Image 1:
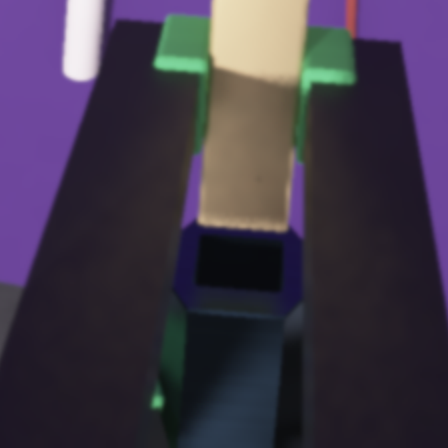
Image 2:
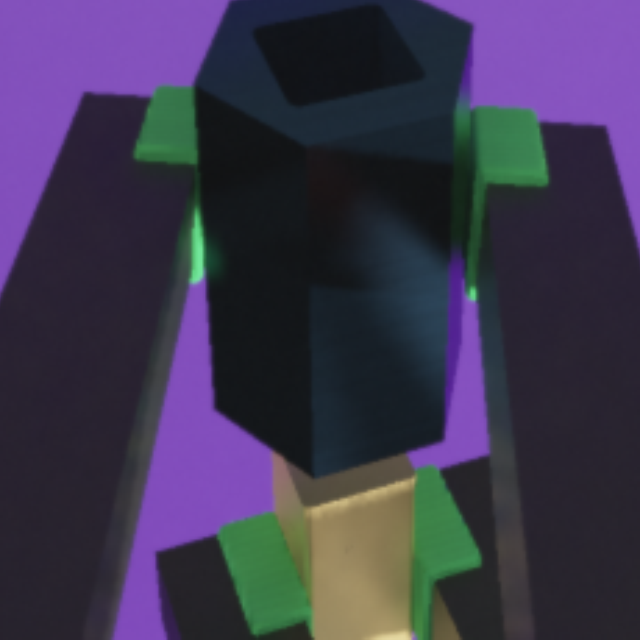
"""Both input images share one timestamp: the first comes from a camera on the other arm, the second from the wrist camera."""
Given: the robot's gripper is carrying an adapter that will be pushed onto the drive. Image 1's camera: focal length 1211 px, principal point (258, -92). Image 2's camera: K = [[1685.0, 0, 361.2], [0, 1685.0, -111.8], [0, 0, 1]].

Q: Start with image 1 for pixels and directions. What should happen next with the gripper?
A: It's lined up and straight, so slide it straight on.
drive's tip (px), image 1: (244, 202)
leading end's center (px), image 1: (239, 262)
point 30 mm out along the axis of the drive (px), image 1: (231, 369)
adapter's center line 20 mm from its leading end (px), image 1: (231, 371)
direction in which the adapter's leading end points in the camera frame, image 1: [0.07, -0.94, -0.33]
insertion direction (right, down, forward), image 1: [0.07, -0.94, -0.34]
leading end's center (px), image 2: (340, 377)
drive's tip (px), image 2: (341, 448)
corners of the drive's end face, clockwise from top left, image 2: (268, 421), (376, 391), (418, 476), (304, 510)
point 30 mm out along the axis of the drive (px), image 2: (339, 236)
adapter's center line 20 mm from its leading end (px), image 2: (338, 232)
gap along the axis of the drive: 10.5 mm
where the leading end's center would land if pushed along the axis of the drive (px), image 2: (341, 447)
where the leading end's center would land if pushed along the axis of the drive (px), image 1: (244, 201)
